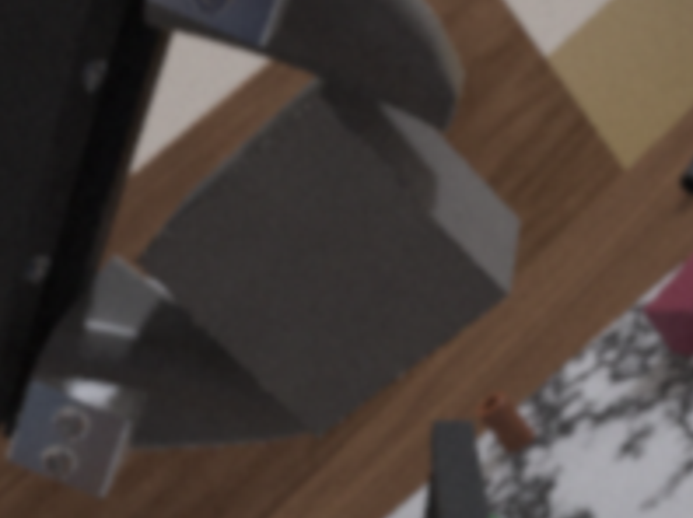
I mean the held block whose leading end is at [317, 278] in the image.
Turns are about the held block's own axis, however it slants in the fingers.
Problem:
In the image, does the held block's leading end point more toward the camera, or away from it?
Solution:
toward

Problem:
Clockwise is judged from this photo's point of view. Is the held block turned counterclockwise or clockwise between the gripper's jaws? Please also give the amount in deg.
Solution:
25 deg clockwise

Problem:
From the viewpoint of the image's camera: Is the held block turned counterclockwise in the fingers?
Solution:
no

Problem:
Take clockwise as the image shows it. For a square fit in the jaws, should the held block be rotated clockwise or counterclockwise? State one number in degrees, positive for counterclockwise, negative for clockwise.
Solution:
+25

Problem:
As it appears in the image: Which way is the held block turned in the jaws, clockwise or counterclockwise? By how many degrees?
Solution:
25 deg clockwise
